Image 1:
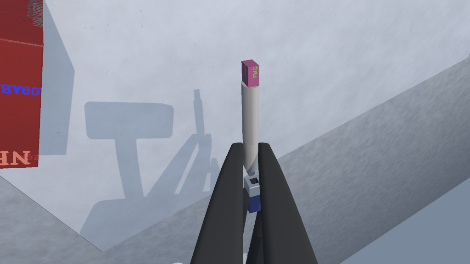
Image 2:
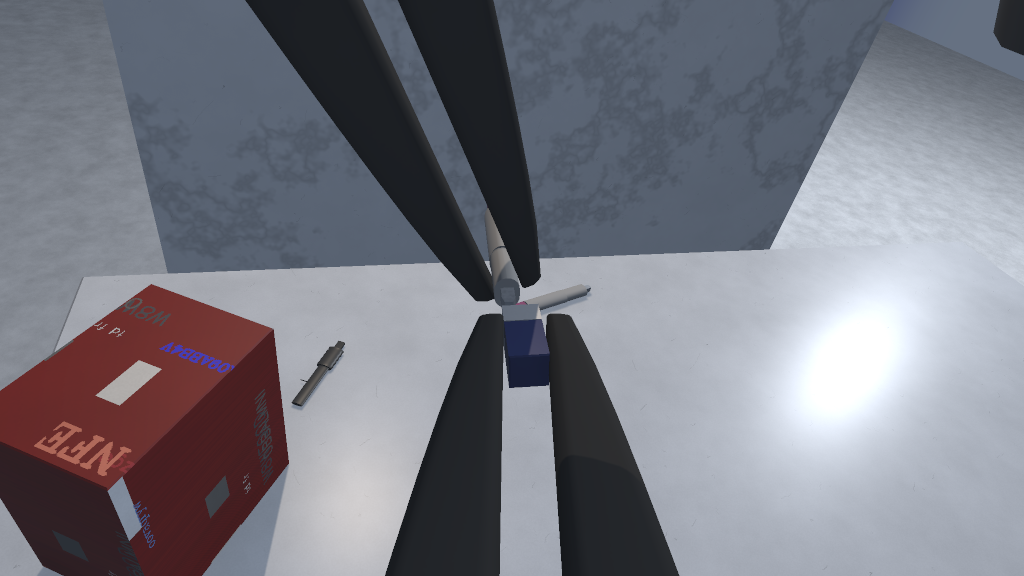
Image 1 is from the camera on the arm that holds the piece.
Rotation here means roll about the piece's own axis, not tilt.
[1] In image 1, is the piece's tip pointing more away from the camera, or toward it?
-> away
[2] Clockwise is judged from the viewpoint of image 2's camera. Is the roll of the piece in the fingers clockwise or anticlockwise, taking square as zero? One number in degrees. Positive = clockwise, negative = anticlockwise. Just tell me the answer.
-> 21
